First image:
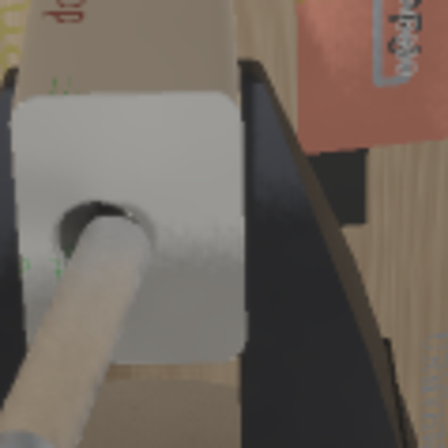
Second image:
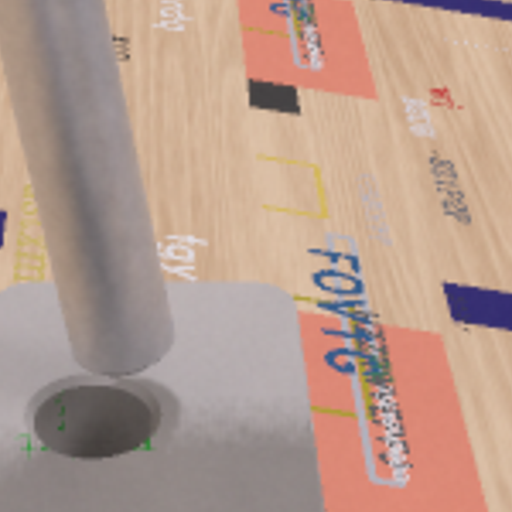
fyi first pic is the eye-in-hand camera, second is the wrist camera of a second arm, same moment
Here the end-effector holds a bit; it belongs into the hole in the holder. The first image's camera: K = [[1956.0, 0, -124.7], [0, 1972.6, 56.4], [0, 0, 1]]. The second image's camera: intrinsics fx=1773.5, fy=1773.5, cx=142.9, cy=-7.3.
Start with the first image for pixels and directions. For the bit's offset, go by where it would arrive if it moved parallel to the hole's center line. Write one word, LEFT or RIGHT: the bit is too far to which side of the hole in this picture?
RIGHT
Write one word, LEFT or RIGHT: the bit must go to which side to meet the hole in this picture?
LEFT
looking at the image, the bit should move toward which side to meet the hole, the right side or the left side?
the left side
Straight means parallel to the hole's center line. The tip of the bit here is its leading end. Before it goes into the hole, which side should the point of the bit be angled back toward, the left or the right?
It should be angled back toward the left.
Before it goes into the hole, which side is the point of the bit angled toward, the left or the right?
It's angled toward the right.
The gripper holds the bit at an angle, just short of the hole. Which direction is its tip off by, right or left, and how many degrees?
Right, 11 degrees
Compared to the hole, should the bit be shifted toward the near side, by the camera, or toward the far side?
Toward the far side, 2.2 mm.
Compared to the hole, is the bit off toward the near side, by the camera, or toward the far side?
Toward the near side, 2.2 mm.
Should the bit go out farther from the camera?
Yes
